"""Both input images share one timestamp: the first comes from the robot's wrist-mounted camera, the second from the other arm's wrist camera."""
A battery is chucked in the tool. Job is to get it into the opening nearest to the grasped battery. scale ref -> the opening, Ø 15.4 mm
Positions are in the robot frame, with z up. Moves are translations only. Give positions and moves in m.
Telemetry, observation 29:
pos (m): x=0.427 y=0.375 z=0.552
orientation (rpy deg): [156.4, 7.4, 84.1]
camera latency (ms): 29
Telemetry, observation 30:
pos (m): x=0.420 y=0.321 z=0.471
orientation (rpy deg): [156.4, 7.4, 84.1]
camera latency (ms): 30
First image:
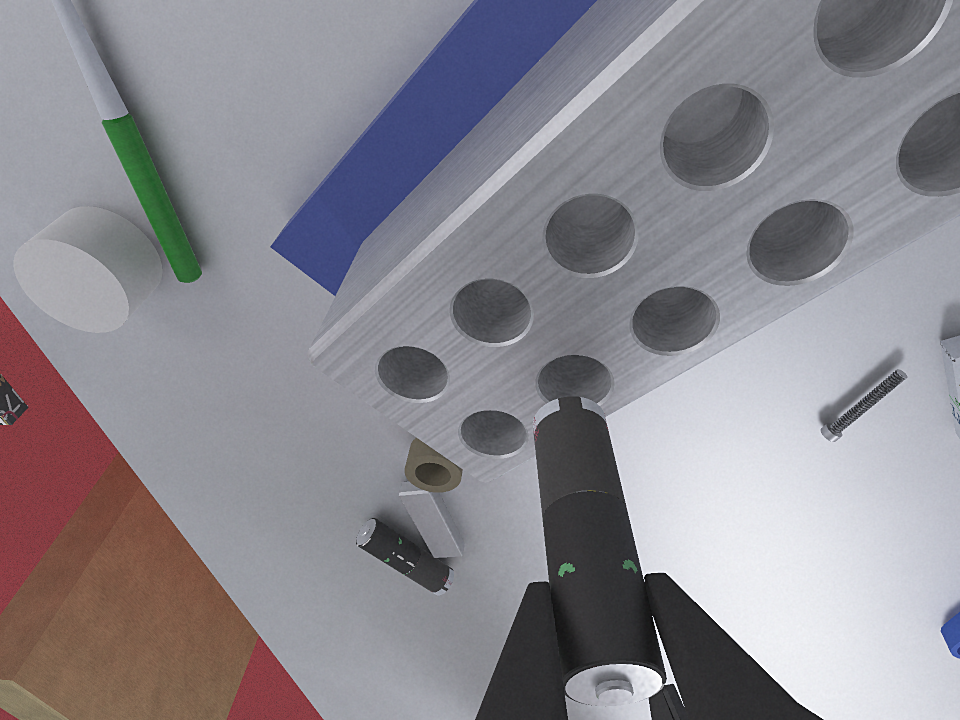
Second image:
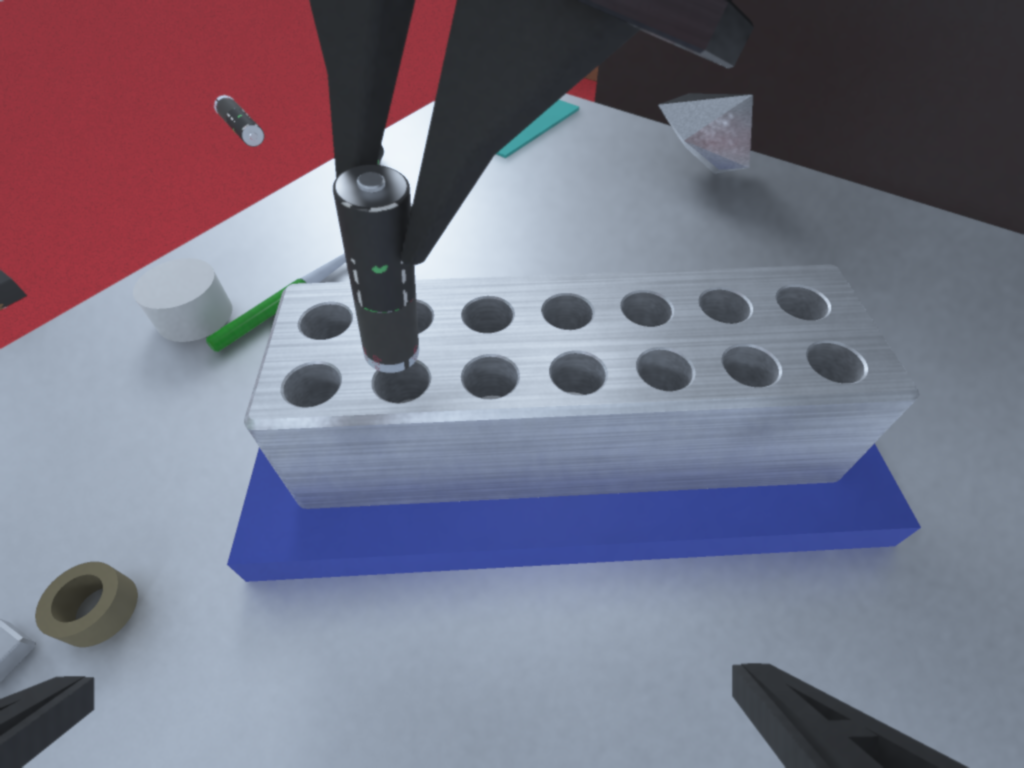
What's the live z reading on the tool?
0.471

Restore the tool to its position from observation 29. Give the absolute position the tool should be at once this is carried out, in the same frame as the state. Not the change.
x=0.427 y=0.375 z=0.552

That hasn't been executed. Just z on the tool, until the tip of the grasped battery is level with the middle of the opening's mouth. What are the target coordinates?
x=0.420 y=0.321 z=0.460
